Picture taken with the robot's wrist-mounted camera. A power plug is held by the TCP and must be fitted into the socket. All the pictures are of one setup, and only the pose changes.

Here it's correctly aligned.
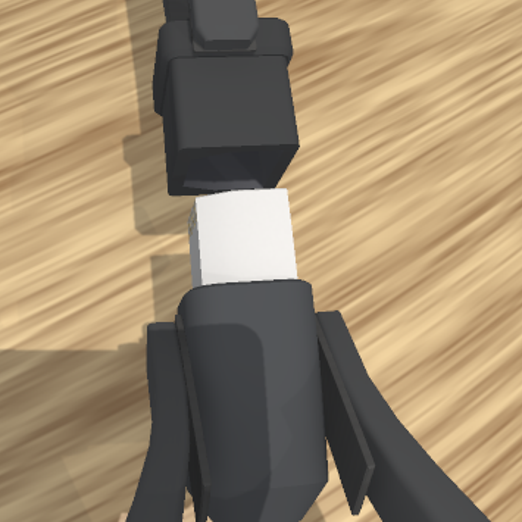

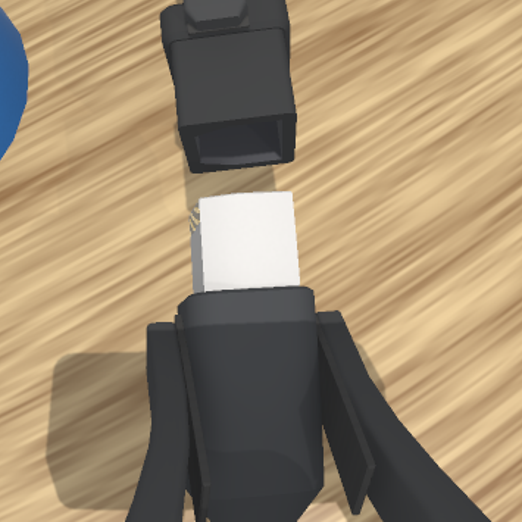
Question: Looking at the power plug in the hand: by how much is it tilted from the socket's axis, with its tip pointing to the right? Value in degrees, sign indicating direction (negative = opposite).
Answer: 1
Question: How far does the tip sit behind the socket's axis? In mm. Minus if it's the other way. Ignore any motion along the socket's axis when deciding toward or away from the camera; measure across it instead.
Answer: -4.4
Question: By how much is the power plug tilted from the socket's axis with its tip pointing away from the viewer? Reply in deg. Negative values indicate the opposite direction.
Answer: -5
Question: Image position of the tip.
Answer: (236, 205)

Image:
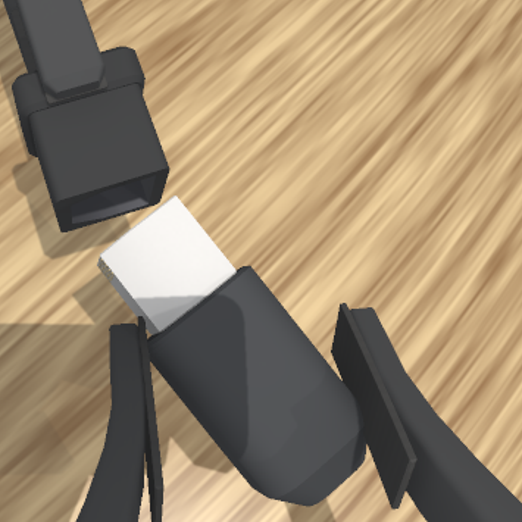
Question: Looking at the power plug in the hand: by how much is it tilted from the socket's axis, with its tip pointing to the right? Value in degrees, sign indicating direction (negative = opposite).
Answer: -20
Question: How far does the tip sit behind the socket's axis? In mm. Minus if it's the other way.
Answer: -11.1
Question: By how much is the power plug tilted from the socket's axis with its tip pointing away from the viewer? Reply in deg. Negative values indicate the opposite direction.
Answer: -7
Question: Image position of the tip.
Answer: (133, 232)

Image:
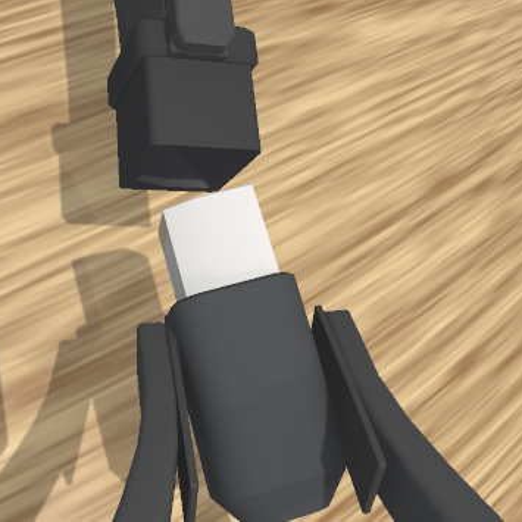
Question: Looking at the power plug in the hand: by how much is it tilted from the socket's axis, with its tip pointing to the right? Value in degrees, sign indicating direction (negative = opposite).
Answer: -12
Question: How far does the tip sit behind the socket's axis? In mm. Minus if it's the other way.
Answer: -5.2
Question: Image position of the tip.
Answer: (201, 210)

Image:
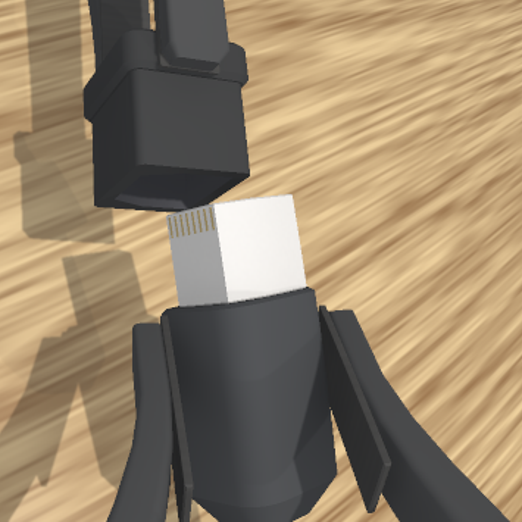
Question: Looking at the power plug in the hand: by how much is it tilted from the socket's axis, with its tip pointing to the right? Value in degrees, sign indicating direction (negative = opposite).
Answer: -5
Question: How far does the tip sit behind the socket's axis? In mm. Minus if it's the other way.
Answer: -3.5
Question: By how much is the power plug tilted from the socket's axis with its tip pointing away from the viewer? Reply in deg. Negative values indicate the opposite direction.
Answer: -13
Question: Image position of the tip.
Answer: (223, 205)

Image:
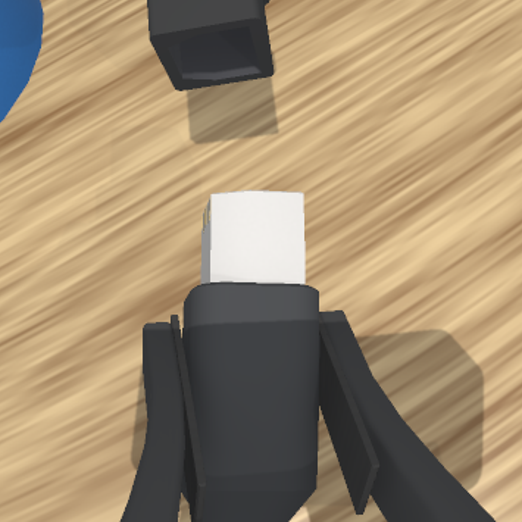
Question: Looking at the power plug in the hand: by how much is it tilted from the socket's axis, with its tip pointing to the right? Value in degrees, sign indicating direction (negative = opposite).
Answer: 5
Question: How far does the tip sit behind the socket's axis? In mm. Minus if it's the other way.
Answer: -0.5
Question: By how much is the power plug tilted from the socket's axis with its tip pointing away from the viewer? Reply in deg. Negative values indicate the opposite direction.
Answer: 0
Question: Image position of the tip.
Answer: (249, 206)

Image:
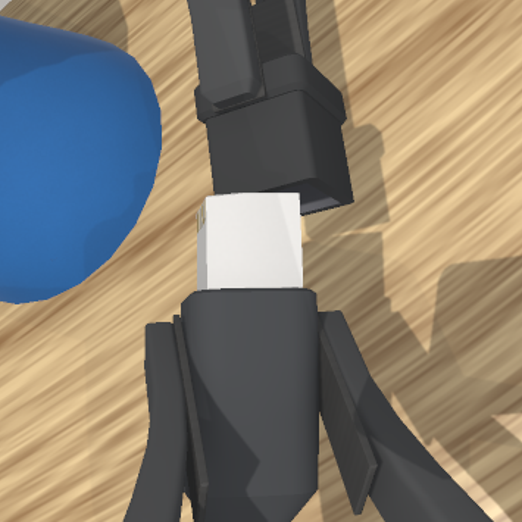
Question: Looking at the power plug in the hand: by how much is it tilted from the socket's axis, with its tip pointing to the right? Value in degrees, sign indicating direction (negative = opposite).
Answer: 5
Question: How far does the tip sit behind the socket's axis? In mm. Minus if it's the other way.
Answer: -15.4
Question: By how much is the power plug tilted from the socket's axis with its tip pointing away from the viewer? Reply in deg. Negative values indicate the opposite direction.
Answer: -2
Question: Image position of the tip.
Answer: (244, 204)

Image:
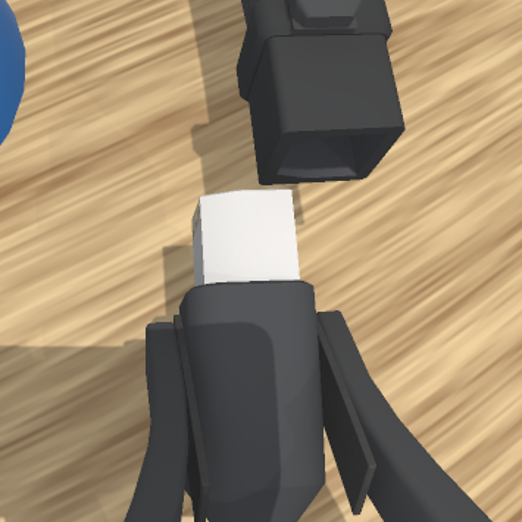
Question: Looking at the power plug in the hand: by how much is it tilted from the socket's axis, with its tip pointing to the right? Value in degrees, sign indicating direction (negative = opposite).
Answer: 1
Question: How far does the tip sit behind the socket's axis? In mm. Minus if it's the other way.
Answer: 6.1
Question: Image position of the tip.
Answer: (238, 206)
